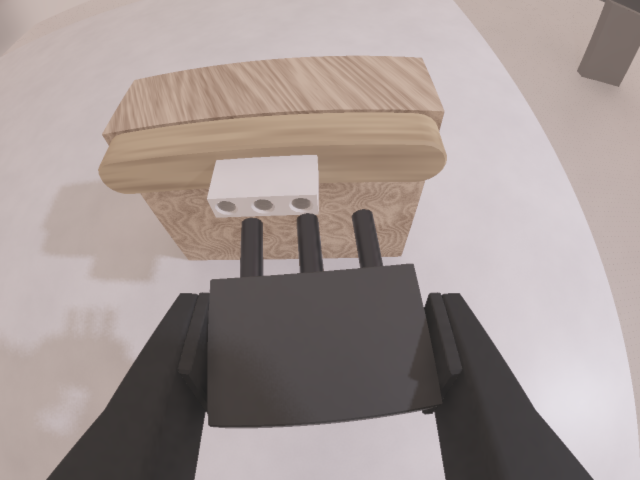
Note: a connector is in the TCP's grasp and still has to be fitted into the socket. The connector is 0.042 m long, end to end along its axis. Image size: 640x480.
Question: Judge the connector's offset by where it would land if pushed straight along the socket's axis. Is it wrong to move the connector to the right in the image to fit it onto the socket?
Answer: Yes

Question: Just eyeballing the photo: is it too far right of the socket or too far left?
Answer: It's too far right.

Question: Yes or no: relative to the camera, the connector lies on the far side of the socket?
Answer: No

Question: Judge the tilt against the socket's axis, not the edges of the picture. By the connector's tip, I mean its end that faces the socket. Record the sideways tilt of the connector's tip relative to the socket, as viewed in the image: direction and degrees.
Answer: Left, 5°

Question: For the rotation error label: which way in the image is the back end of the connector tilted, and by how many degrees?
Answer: Right, 5°

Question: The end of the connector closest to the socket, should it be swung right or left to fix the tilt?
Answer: It should be swung right.

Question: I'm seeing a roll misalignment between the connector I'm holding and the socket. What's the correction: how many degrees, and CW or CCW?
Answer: 2° CCW

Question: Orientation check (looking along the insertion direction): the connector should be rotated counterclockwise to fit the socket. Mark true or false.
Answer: True
